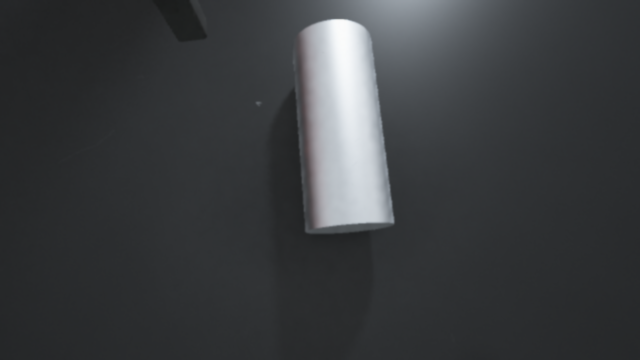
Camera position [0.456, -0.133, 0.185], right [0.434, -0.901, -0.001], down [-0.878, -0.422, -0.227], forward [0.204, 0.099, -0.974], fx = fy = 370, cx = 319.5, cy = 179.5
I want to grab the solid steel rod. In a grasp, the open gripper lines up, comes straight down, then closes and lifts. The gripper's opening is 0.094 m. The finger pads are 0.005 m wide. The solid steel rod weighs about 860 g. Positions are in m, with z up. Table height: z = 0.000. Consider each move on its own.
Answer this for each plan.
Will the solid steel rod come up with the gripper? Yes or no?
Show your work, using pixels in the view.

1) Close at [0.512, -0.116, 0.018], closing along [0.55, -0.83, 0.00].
Open fingertips: [238, 155] and [434, 129]
Their height above the table: 0.018 m
Way in: clear.
The fingers overlap it by 0.021 m from their tips.
Width at the pads: 0.039 m
Once gripped, the pads press on it head-on.
Weight: about 860 g
Center of mass: [340, 131], 0.005 m horizontally from the middle of where it's gripped
The pads can hold that.
Answer: Yes

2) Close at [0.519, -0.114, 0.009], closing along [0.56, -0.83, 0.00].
Open fingertips: [245, 145] and [430, 120]
Their height above the table: 0.009 m
Way in: clear.
The fingers overlap it by 0.030 m from their tips.
Width at the pads: 0.039 m
Once gripped, the pads press on it head-on.
Weight: about 860 g
Center of mass: [340, 131], 0.003 m horizontally from the middle of where it's gripped
The pads can hold that.
Answer: Yes

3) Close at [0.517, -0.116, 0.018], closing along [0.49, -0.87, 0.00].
Open fingertips: [242, 139] and [438, 126]
Their height above the table: 0.018 m
Way in: clear.
The fingers overlap it by 0.022 m from their tips.
Width at the pads: 0.038 m
Once gripped, the pads press on it head-on.
Weight: about 860 g
Center of mass: [340, 131], 0.000 m horizontally from the middle of where it's gripped
The pads can hold that.
Answer: Yes
